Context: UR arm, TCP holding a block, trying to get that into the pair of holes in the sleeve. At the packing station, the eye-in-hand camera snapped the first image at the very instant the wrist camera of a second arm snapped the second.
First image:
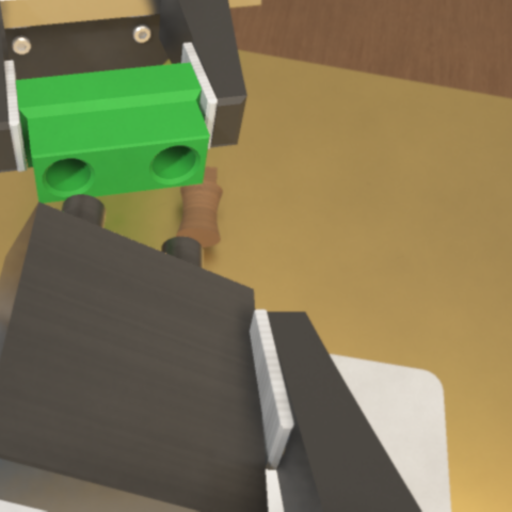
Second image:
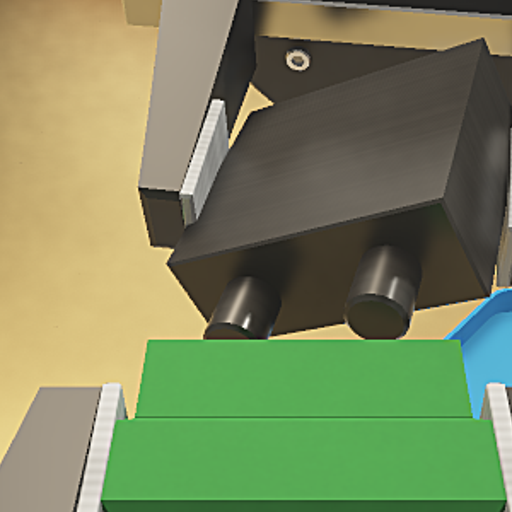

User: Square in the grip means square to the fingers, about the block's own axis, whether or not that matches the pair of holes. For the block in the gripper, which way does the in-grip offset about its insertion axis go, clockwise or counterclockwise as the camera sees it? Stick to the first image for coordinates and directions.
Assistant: clockwise
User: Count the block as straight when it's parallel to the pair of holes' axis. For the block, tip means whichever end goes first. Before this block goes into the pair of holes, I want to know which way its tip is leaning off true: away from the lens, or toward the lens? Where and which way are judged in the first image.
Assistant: Away from the lens
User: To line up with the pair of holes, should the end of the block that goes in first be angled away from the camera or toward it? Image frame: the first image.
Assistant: toward
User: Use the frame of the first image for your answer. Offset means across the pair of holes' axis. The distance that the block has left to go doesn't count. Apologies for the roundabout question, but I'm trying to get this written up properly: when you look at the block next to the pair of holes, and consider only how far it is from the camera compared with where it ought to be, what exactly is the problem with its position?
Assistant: It's too far from the camera
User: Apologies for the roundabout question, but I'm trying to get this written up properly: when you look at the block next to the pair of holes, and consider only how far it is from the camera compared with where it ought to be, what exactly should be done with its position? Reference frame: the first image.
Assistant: Move it closer to the camera
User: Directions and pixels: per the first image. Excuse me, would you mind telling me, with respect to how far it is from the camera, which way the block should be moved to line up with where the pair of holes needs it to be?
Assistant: Nearer the camera
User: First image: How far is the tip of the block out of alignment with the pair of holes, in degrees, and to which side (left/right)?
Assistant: 15 degrees, right
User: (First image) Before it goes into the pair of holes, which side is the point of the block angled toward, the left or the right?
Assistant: It's angled toward the right.
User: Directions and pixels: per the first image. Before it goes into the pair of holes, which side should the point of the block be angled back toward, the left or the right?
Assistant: It should be angled back toward the left.
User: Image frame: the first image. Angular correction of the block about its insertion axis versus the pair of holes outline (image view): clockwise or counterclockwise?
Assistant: counterclockwise
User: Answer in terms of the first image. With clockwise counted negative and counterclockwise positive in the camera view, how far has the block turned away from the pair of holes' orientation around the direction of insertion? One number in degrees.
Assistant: -27°
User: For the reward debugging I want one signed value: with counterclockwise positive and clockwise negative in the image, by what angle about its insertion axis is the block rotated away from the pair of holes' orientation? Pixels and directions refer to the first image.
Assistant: -27°
